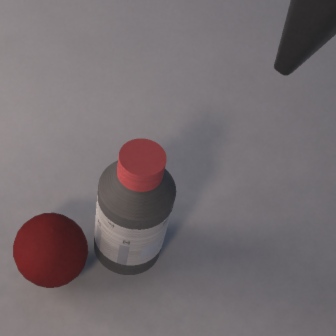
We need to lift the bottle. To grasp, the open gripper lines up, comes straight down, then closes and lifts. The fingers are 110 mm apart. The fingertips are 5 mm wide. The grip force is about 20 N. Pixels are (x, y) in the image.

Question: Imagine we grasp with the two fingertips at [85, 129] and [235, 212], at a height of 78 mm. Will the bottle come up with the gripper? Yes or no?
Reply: No
